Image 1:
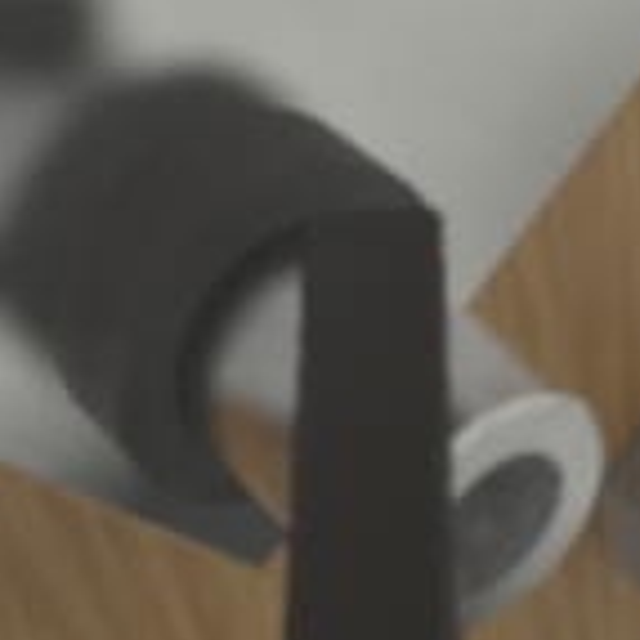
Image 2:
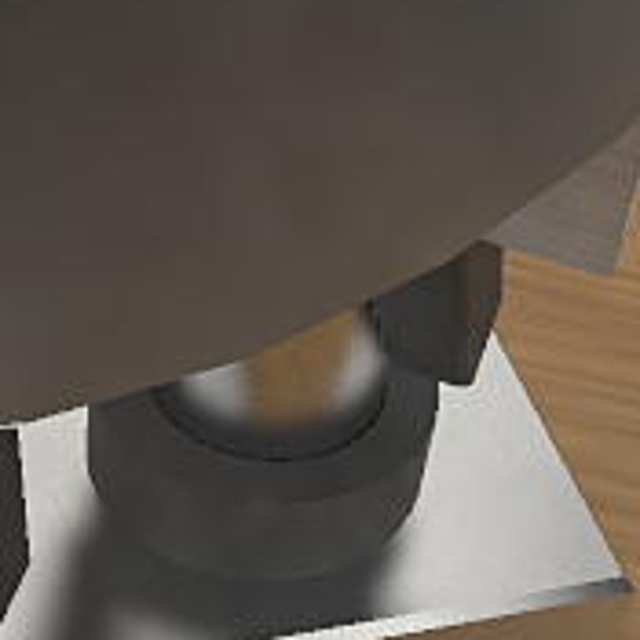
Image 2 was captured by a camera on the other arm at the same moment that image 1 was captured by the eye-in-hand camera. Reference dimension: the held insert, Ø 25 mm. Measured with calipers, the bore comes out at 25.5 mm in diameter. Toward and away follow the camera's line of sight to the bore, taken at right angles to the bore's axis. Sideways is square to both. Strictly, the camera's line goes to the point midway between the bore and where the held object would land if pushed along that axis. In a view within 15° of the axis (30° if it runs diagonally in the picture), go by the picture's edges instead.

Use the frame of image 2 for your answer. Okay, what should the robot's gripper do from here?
It's lined up and straight, so push it straight in.
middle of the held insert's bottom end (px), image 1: (290, 342)
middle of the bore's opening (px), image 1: (290, 341)
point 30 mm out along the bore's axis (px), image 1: (496, 520)
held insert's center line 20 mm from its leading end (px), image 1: (422, 458)
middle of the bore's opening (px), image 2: (268, 374)
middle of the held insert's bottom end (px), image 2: (267, 373)
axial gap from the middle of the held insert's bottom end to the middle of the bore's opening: 0 mm
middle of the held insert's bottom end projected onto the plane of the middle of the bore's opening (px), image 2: (266, 375)
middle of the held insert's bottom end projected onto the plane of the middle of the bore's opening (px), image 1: (289, 341)
